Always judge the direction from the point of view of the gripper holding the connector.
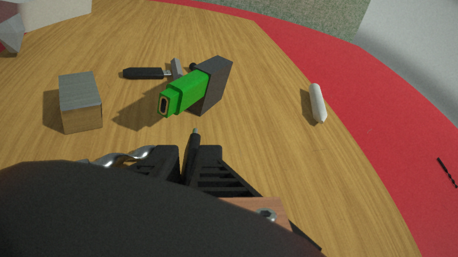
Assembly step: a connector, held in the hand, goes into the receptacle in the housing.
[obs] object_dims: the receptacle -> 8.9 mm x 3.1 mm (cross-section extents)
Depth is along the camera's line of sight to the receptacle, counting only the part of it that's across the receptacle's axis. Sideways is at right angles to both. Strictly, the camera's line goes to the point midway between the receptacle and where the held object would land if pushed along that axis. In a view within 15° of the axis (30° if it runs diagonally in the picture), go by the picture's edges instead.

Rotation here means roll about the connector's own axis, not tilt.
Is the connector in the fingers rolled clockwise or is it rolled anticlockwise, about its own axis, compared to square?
clockwise

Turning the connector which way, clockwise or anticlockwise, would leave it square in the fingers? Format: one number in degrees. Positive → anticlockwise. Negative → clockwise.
20
